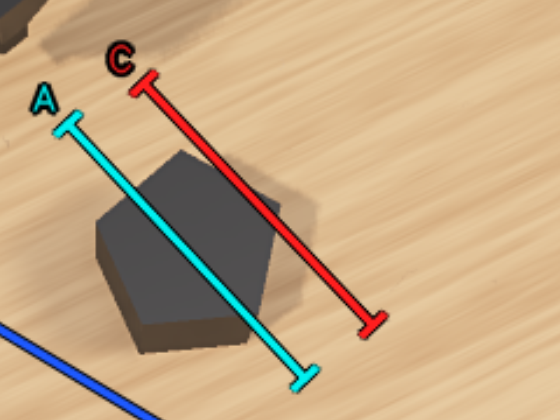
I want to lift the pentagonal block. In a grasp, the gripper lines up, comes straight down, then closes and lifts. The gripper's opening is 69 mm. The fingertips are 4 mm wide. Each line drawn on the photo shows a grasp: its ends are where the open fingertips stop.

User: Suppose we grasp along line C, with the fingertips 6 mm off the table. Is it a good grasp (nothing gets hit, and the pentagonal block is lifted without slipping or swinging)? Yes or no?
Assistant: No
